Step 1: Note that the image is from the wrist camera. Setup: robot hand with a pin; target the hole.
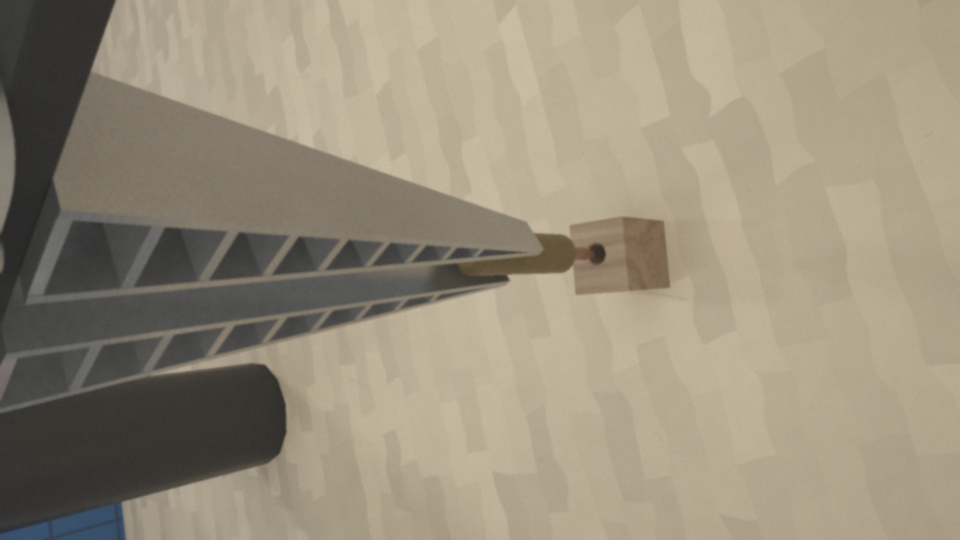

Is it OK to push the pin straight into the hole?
Yes. It's lined up and straight, so push it straight in.
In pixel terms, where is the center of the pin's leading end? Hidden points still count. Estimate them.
(594, 254)
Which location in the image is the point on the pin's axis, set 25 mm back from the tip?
(550, 253)
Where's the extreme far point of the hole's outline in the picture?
(587, 254)
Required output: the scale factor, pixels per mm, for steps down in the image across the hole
3.1
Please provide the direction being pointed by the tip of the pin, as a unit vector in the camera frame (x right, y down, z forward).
[0.66, -0.01, 0.75]
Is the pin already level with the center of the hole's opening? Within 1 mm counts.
yes
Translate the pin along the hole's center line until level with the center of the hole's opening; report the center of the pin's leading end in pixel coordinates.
(595, 254)
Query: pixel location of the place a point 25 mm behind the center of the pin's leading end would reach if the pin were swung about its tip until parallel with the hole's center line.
(550, 253)
